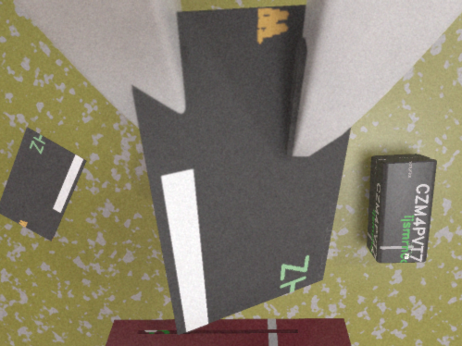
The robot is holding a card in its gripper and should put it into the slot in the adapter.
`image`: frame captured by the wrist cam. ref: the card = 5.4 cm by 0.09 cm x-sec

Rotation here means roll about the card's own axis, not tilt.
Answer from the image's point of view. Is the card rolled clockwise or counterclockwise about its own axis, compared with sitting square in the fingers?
counterclockwise
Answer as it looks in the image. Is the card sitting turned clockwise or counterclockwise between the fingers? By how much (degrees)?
counterclockwise, 25°
